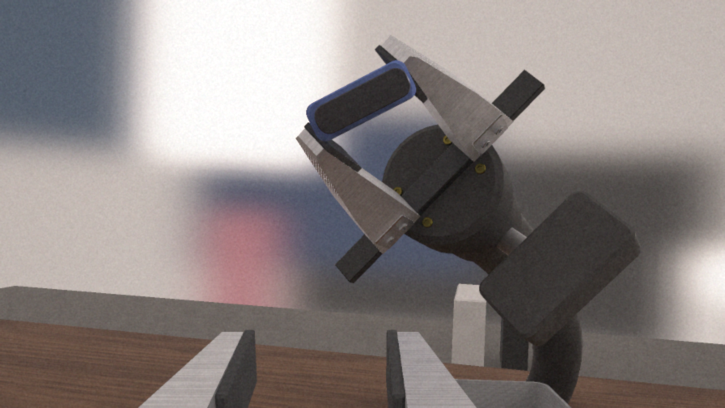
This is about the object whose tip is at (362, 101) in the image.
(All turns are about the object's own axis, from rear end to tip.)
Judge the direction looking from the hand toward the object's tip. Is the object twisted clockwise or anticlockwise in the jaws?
anticlockwise
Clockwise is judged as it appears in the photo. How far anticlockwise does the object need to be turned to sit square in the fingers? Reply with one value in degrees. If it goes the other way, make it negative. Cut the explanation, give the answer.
20
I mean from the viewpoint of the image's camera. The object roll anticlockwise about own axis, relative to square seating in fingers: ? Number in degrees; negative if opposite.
-20
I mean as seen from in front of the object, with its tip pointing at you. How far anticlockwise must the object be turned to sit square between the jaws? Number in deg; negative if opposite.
20
